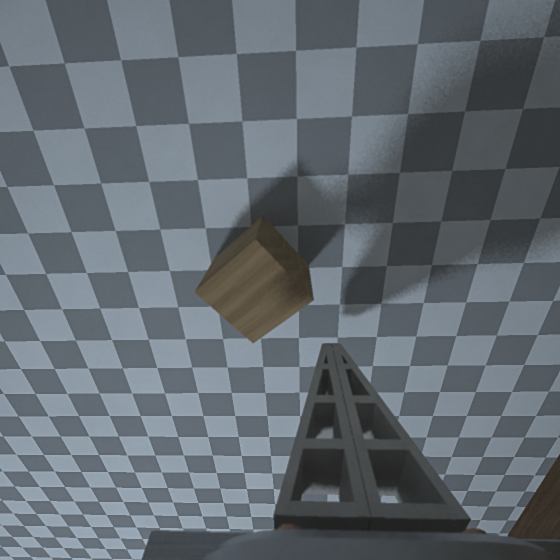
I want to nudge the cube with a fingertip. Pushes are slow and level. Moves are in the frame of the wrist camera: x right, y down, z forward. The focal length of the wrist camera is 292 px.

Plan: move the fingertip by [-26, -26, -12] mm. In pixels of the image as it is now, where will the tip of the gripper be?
[267, 296]

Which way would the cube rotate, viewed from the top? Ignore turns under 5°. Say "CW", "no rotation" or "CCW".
no rotation

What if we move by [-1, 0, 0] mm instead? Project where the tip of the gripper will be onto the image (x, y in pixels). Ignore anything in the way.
[327, 356]

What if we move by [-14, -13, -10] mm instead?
[298, 330]
